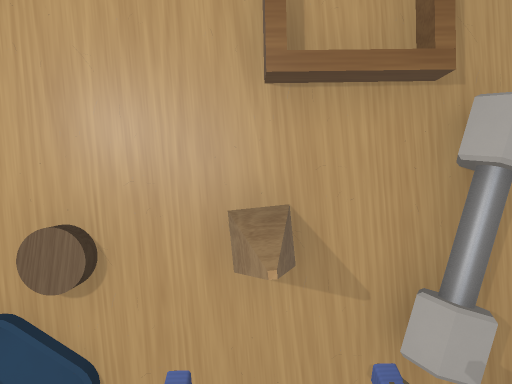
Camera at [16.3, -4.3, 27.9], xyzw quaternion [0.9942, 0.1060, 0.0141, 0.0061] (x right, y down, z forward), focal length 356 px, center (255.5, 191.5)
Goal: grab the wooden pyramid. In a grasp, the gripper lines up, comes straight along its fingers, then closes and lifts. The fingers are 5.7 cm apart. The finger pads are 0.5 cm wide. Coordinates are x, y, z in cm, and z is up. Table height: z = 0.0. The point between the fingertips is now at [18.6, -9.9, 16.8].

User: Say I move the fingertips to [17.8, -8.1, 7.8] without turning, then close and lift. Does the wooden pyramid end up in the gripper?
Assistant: Yes

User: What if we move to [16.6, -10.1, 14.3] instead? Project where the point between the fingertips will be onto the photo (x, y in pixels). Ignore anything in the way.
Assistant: [222, 337]

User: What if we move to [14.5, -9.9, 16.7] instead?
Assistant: [154, 348]

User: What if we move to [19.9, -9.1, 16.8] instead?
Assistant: [325, 358]
